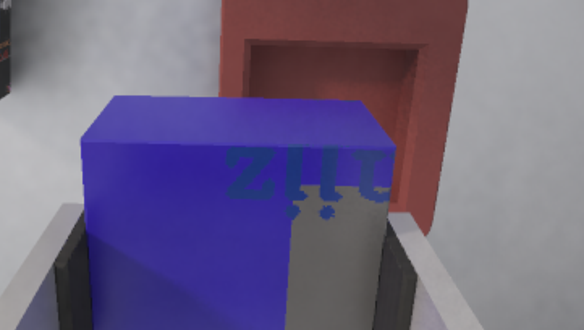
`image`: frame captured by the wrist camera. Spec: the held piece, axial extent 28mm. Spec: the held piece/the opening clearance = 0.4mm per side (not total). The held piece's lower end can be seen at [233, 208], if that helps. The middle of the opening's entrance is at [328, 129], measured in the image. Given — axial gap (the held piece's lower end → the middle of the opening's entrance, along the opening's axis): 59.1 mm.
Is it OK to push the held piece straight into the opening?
No. Move the held piece 26.5 mm right and 8.1 mm to the far side. Then push it straight in.
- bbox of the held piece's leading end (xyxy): [115, 94, 360, 310]
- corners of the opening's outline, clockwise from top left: [251, 46], [421, 51], [399, 205], [244, 199]
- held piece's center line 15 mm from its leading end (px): [233, 243]
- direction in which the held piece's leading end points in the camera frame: [0.05, -0.33, 0.94]
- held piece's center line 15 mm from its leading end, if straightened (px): [233, 243]
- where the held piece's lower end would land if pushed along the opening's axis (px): [234, 125]
